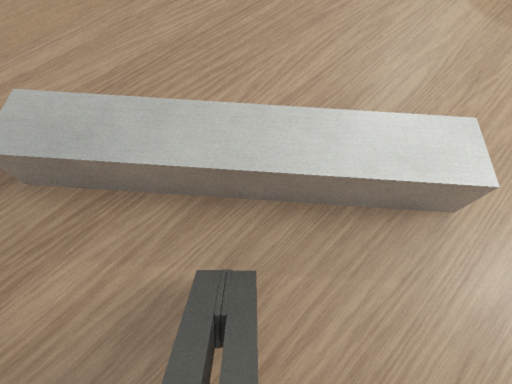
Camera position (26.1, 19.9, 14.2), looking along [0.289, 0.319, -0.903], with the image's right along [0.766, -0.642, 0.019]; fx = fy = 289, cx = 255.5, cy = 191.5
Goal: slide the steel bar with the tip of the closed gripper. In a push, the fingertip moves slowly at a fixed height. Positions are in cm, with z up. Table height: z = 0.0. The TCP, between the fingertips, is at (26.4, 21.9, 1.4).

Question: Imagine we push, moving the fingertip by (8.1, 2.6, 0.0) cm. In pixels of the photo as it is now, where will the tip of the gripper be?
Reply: (316, 144)

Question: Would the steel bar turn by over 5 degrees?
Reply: Yes.
